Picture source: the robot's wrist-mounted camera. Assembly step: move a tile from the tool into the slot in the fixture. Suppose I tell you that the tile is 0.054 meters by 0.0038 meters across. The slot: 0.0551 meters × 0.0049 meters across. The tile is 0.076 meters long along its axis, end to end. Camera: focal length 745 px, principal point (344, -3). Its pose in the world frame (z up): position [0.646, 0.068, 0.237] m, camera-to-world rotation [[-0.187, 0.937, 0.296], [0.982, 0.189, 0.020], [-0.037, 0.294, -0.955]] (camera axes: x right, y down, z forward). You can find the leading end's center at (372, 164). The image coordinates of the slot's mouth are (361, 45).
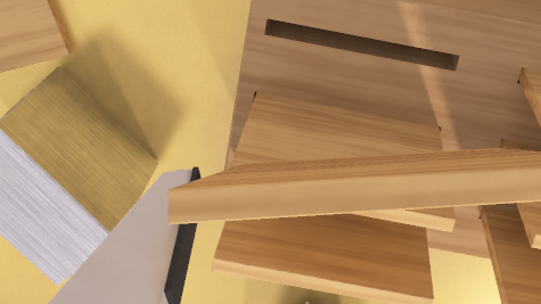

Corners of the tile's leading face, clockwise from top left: (245, 163), (497, 148), (499, 166), (246, 181)
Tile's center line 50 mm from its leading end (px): (390, 178)
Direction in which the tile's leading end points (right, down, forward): [-0.01, 0.18, 0.98]
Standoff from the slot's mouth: 55 mm
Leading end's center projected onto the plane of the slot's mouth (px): (373, 66)

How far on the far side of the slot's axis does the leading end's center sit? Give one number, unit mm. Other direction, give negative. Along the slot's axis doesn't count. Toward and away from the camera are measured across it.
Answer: 6

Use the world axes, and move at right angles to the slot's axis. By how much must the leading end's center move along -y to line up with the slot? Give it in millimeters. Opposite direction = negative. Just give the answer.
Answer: 4

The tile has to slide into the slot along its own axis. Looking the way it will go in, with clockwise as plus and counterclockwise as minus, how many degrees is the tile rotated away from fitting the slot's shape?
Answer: -15°

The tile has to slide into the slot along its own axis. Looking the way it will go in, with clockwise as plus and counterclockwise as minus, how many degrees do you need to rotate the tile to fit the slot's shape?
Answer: +15°

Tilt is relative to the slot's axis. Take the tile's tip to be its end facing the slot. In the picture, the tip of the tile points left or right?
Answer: left

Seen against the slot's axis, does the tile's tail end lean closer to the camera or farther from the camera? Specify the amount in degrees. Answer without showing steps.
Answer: Closer, 28°

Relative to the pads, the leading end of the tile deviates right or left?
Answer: Left

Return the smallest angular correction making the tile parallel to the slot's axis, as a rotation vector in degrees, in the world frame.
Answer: [-2, 28, 0]

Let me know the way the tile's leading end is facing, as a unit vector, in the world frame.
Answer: [0.46, 0.04, -0.89]

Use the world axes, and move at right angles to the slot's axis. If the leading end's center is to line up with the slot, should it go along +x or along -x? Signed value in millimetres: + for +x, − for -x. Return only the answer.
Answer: -6
